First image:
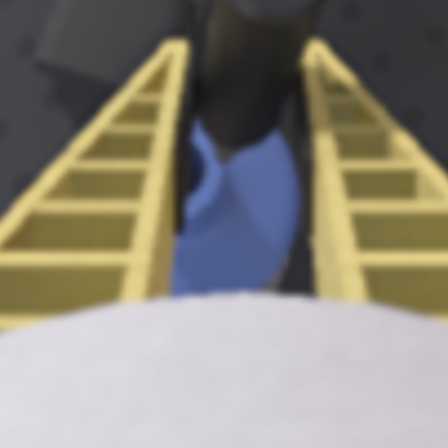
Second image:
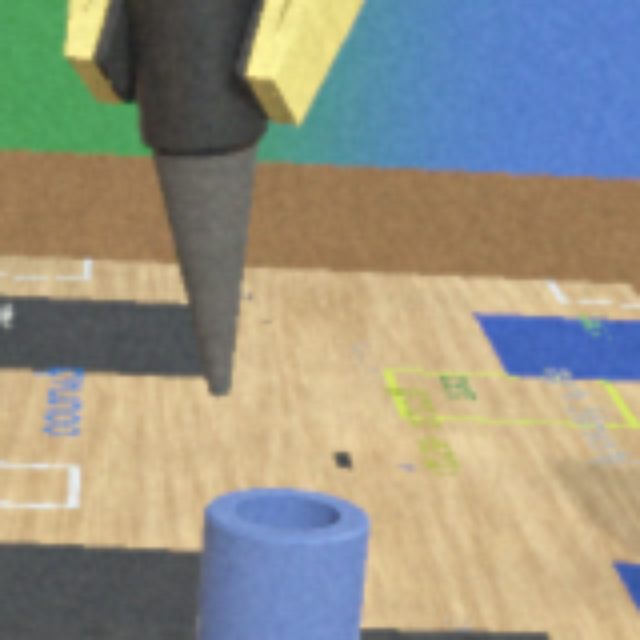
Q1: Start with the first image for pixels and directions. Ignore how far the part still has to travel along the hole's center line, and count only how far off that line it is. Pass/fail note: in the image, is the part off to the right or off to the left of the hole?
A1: Off to the right
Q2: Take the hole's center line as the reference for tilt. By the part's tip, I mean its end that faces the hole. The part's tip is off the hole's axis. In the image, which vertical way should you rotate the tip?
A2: Up
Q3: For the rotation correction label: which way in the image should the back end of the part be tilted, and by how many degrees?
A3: Left, 6°
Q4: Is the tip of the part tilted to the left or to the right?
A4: The tip is tilted to the left.
